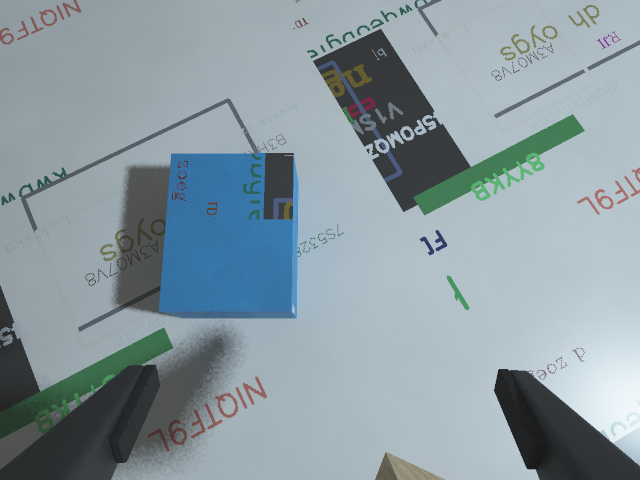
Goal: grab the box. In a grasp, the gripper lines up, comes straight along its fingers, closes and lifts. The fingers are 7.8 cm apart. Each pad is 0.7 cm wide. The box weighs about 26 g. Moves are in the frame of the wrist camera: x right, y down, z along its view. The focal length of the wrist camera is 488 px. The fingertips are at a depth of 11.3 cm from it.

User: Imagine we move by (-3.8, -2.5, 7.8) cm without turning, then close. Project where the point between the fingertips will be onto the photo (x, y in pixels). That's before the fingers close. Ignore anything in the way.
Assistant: (225, 257)

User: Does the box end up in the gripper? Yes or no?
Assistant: Yes

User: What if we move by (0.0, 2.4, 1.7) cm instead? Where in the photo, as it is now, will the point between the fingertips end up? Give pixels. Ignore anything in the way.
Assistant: (325, 450)

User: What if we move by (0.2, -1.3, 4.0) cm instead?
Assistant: (329, 300)

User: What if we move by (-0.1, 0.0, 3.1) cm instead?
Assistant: (321, 347)

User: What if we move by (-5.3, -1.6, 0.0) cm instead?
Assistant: (99, 306)
